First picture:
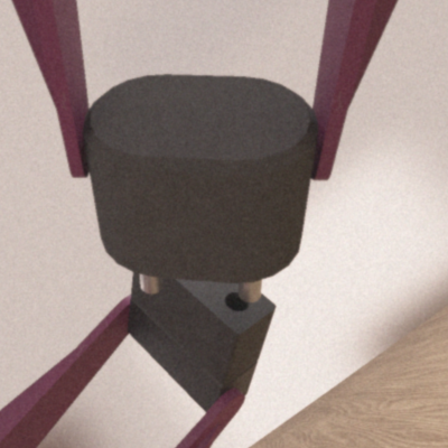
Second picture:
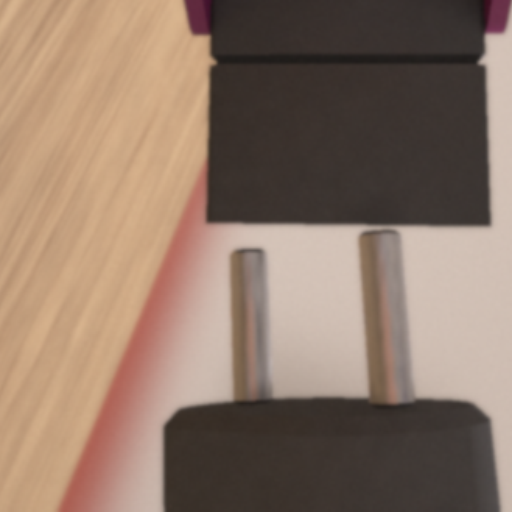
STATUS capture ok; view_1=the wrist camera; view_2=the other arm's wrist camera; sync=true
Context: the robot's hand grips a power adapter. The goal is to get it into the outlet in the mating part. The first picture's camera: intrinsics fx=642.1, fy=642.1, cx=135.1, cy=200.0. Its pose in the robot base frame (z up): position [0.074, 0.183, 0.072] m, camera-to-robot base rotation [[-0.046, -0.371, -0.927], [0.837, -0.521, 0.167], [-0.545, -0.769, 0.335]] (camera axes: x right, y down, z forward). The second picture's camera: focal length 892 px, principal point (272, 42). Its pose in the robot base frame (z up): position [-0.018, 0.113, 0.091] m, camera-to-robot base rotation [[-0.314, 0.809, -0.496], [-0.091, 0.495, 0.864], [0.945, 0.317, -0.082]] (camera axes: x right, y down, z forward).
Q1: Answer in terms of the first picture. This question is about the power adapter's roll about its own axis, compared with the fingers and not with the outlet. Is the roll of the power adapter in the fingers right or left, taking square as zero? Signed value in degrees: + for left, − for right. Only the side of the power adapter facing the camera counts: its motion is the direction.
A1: +5
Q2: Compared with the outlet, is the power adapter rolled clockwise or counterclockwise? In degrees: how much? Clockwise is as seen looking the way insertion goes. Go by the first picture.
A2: Counterclockwise, 40°
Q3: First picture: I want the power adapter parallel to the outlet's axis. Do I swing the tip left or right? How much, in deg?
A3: Left, 8°
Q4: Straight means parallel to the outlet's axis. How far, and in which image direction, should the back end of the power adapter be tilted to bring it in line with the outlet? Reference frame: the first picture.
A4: 8° to the right
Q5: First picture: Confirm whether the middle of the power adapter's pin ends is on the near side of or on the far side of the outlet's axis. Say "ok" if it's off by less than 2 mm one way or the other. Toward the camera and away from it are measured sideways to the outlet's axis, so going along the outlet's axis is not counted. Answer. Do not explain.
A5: Near side
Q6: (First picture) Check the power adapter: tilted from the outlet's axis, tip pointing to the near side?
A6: No
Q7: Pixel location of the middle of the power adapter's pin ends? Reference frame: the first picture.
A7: (200, 290)
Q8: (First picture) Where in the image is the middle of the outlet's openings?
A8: (203, 272)
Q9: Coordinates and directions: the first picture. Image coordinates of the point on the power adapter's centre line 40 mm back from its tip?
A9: (197, 126)
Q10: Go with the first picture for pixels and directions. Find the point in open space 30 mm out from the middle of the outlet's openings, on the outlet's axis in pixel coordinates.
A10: (226, 156)
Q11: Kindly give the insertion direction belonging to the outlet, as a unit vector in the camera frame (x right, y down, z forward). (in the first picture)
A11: [-0.07, 0.75, 0.66]
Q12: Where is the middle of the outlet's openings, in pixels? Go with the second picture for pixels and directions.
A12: (346, 224)
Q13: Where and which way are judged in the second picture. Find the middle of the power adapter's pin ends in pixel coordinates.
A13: (309, 240)
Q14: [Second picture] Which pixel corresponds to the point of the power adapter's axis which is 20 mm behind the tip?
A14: (320, 446)
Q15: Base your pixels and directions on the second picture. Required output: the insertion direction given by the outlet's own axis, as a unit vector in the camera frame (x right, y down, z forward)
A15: [0.01, -0.98, 0.18]
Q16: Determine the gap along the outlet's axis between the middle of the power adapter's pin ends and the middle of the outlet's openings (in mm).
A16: 2 mm
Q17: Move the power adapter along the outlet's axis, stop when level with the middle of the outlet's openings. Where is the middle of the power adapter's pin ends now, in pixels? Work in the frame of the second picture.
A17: (309, 225)
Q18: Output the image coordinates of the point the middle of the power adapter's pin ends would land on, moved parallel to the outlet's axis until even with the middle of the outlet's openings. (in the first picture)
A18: (199, 296)
